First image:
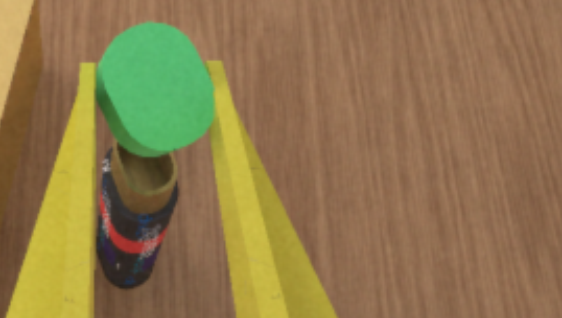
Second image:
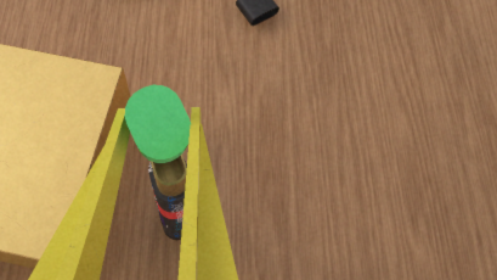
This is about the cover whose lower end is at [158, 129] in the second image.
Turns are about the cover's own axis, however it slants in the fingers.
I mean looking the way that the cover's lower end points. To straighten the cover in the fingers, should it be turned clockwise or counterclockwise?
clockwise

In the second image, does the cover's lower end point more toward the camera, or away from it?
away

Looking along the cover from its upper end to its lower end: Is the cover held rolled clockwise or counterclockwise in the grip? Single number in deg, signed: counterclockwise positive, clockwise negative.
25

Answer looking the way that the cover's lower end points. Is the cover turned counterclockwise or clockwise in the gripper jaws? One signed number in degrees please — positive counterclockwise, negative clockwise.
25
